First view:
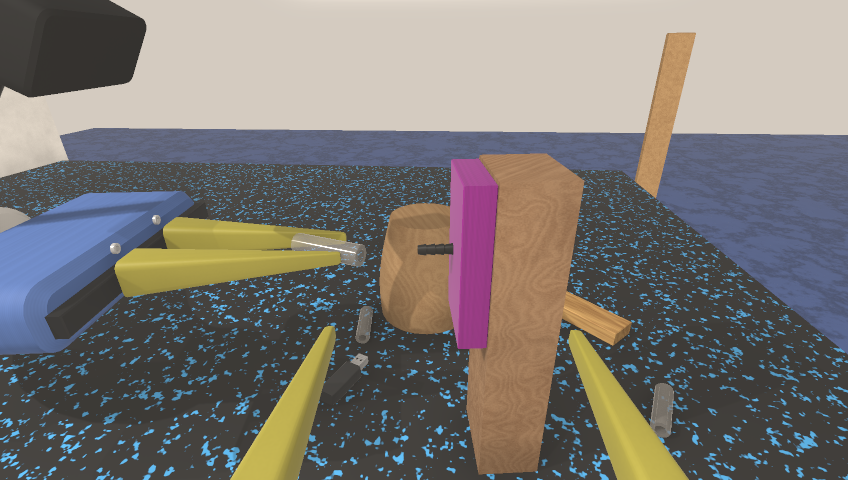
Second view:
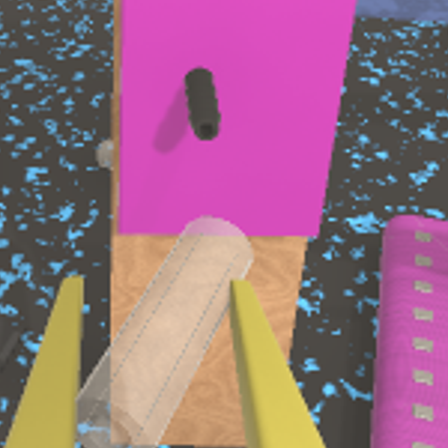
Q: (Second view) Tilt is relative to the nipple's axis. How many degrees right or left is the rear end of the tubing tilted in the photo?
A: 24.7° left.
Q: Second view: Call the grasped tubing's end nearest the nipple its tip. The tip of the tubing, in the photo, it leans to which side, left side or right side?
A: right
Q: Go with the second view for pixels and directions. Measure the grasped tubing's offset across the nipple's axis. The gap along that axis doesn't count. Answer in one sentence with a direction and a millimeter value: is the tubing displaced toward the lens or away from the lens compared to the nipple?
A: It is displaced 2 mm away from the lens.
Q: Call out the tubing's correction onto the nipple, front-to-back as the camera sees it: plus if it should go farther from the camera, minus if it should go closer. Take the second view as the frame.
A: -2 mm
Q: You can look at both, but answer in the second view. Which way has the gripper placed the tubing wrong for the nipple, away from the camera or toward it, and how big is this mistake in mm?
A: Away from the camera, 2 mm.
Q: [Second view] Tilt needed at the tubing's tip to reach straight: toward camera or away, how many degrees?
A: Toward, 5.3°
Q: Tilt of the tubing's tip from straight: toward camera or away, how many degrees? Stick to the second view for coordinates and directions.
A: Away, 5.3°
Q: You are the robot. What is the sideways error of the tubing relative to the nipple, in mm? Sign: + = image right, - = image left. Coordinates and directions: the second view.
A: -1 mm
